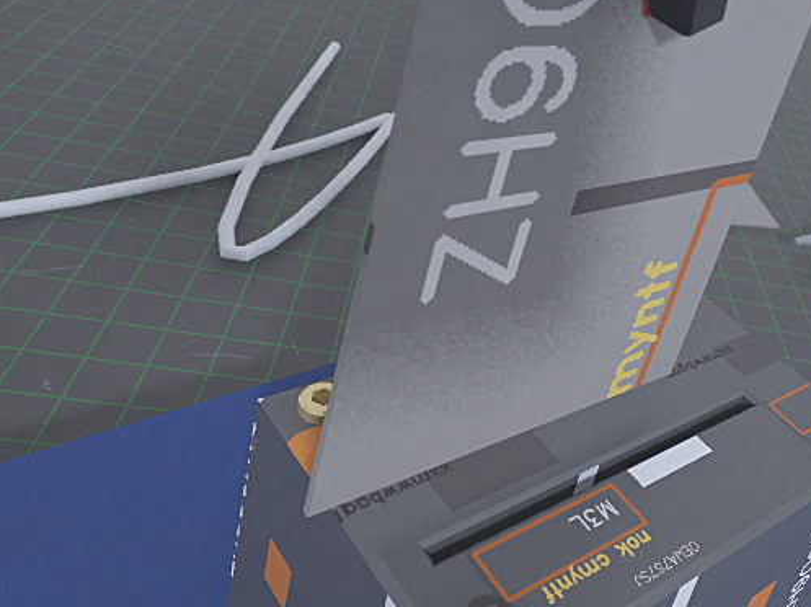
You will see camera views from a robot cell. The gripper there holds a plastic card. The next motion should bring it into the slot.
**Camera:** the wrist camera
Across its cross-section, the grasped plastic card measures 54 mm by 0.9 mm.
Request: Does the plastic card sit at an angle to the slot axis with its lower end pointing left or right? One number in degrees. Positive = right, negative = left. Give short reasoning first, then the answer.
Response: Lower end at [516, 432]
50 mm back along its center line: [640, 61]
If it were straight, that would be at [626, 58]
The difference has a component of 13.4 px right
At about 9.92 px/mm, that's 13.4 / 9.92 = 1.4 mm
Its rear end leans asin(1.4 / 50) = 2° that way, so its lower end points left
Answer: -2
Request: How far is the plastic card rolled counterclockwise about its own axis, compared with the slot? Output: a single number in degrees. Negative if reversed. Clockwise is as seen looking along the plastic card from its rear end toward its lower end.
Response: 0
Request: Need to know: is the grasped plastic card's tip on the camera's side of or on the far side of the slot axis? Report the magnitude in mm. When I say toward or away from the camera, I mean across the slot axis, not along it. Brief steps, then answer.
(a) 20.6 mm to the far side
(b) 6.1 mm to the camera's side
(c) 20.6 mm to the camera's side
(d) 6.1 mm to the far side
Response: Lower end at [516, 432], slot at [615, 462]
Gap along the axis ≈ 5.1 mm
Pushed straight in, it lands at [507, 463]
Its miss has a component of 35.6 px towards the camera
Scale that way ≈ 5.81 px/mm
Offset = 35.6 / 5.81 = 6.1 mm
Answer: b
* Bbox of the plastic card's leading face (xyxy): [315, 373, 663, 513]
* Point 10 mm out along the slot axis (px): [636, 402]
